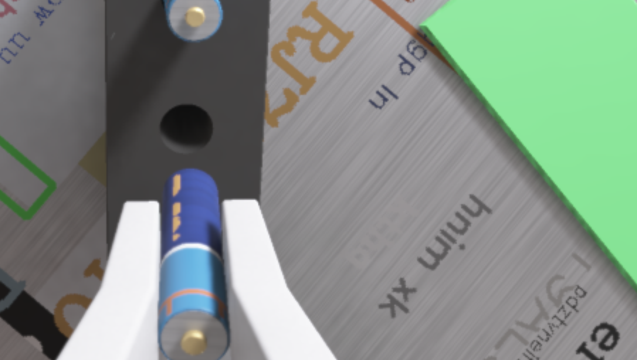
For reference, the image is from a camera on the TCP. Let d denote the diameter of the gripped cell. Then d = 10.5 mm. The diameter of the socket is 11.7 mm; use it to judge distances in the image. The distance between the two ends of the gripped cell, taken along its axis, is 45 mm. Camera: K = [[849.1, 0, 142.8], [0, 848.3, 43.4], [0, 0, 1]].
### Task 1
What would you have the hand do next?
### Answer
Swing the gripped cell's rear end 3° right, pivoting on its leading end. Shift the gripped cell 1 mm right and 3 mm closer to the camera. Then guide it straight in.
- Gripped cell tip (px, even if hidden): [190, 192]
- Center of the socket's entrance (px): [186, 128]
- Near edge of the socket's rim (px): [182, 104]
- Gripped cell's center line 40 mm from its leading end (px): [193, 322]
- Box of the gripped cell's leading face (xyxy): [163, 168, 216, 215]
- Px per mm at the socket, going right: 4.6
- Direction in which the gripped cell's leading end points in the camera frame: [0.04, -0.31, 0.95]
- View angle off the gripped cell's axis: 28°
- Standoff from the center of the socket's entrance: 23 mm
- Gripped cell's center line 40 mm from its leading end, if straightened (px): [208, 319]
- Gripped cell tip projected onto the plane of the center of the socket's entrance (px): [182, 142]
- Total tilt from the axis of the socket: 3°
